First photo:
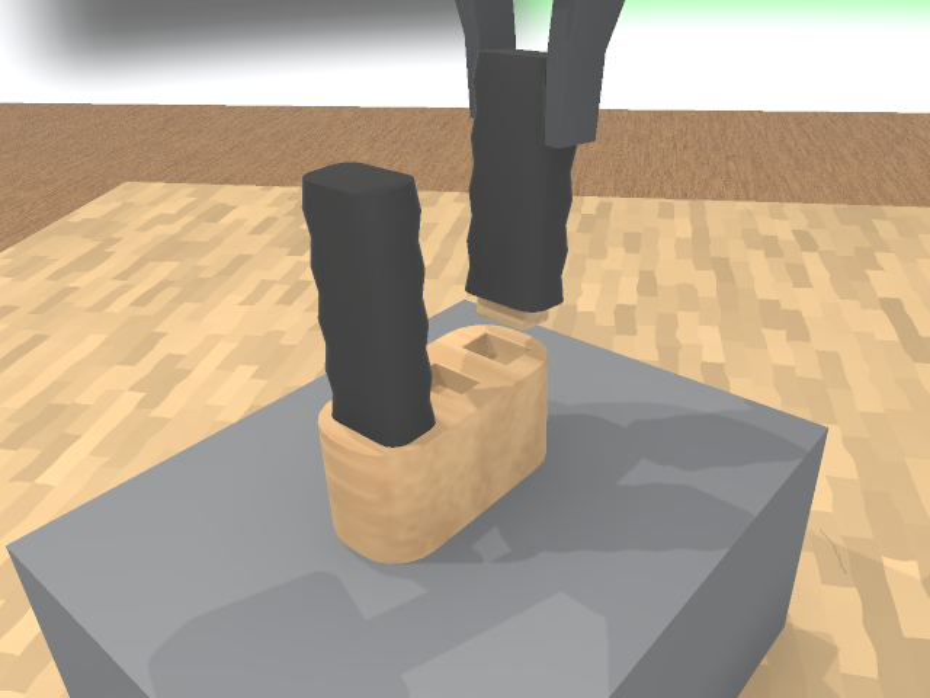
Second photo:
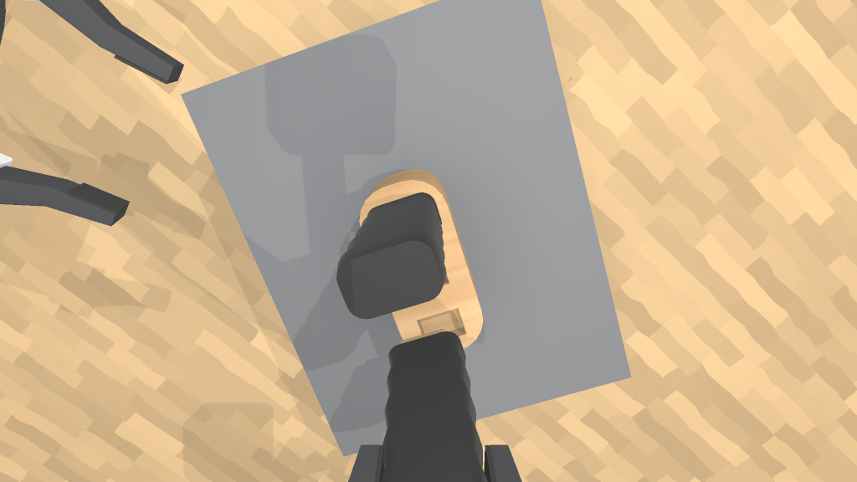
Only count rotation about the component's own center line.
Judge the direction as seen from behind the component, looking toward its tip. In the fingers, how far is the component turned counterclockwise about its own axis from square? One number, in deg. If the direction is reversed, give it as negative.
17
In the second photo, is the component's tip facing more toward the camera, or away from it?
away
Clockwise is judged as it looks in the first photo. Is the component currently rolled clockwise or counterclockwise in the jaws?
counterclockwise
